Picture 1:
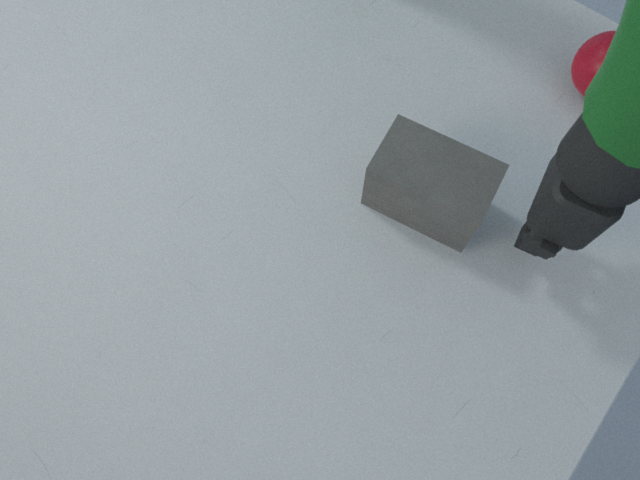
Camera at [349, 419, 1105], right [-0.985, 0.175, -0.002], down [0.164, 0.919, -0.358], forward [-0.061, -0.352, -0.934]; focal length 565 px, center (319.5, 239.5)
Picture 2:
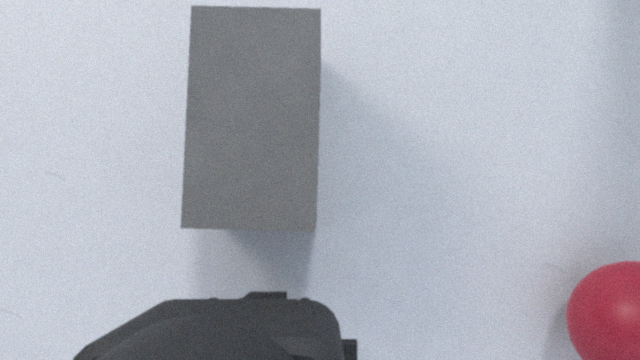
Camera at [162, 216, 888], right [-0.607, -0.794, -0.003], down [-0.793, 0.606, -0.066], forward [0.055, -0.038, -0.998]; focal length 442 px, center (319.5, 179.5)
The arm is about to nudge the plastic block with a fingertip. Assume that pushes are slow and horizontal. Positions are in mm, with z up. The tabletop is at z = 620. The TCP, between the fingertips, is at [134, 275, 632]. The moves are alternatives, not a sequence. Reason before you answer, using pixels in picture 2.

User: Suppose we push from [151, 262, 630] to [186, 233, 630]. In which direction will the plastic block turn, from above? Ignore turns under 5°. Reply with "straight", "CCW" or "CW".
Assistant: Center of mass: [262, 130]
Path: [269, 272] to [272, 193]
Looking along the push, its line passes 4 mm right of the center of mass.
That leaves almost no lever to turn it.
Answer: straight

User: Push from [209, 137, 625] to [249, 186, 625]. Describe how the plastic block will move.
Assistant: Center of mass: [262, 130]
Path: [377, 67] to [273, 65]
Looking along the push, its line passes 45 mm right of the center of mass.
Pushing on the right turns it counterclockwise.
Answer: It slides, and turns counterclockwise by about 45° (seen from above).

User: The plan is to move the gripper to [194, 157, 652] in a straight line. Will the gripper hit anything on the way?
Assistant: Path of the gripper's tip: [268, 310] to [371, 96]
Height above the table: 12 mm to 32 mm
After 39 mm, a finger hits the plastic block at [315, 229].
Answer: Yes.

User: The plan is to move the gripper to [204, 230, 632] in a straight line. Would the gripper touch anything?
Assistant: Path of the gripper's tip: [268, 310] to [258, 165]
Height above the table: 12 mm to 12 mm
After 34 mm, a finger hits the plastic block at [304, 229].
Answer: Yes
